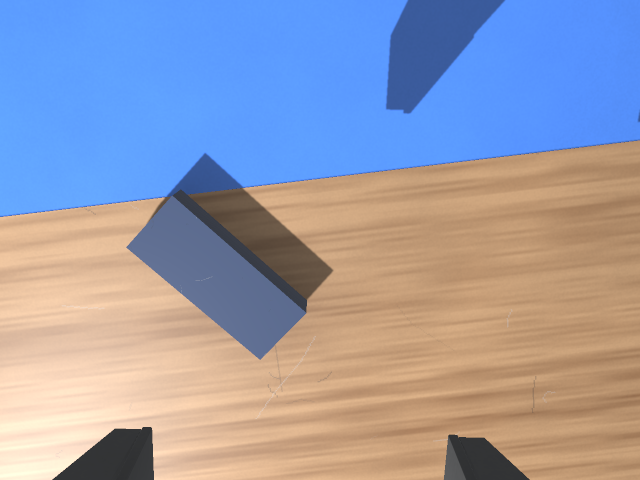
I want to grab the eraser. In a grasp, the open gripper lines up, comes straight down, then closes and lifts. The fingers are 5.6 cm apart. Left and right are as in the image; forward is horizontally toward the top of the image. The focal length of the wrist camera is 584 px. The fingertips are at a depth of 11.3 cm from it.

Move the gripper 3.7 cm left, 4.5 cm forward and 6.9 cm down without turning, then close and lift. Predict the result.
It slips out as the fingers close.
